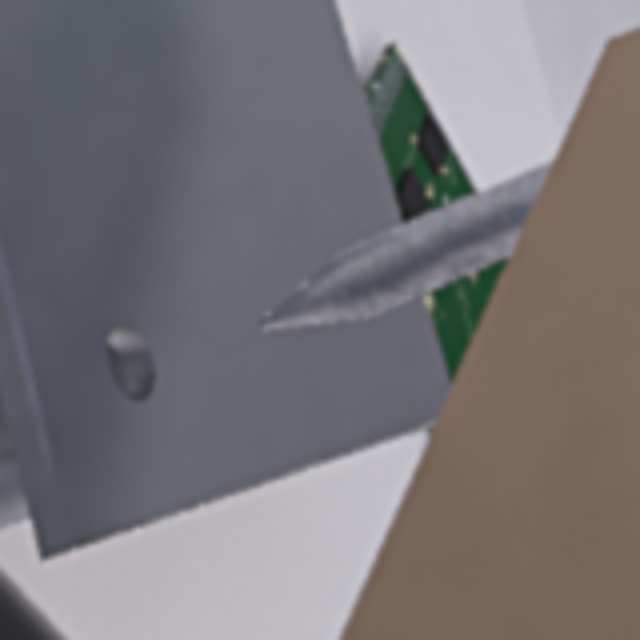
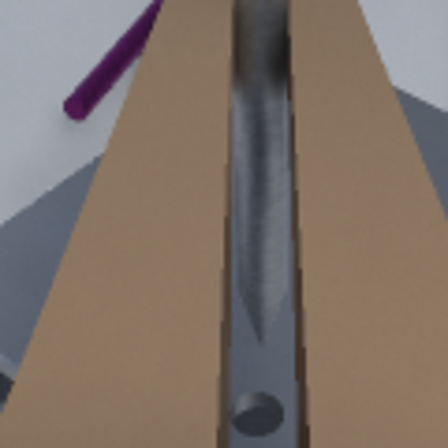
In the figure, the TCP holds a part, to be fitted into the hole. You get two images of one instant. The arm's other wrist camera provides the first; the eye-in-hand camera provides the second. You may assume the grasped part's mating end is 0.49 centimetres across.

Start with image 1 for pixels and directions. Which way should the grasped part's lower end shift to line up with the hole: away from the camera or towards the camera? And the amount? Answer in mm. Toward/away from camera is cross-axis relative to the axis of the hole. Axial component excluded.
0.0 mm
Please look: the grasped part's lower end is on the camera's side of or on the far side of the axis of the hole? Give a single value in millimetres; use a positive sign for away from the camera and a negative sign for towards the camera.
0.0
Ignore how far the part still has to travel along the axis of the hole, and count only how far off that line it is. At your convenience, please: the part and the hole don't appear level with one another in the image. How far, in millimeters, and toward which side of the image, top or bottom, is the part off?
Toward the bottom, 0.7 mm
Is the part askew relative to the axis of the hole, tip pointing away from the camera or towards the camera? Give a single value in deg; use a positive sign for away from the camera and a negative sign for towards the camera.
-3
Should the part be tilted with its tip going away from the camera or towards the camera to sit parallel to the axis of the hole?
Away
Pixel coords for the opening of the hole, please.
(131, 363)
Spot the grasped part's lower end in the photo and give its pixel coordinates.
(263, 324)
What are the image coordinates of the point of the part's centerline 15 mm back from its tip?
(453, 241)
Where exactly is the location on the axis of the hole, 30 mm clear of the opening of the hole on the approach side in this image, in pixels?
(507, 218)
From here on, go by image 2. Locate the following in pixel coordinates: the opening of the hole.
(257, 414)
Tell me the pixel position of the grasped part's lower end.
(262, 343)
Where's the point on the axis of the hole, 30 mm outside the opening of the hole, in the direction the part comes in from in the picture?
(255, 186)
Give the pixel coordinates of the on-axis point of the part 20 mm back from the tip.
(261, 175)
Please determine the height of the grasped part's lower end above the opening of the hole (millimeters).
10.5
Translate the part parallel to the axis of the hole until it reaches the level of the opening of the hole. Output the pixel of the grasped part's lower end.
(263, 417)
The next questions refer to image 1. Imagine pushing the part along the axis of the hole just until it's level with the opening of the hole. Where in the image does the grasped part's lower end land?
(134, 373)
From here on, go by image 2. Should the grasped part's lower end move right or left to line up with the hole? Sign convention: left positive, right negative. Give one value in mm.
0.6
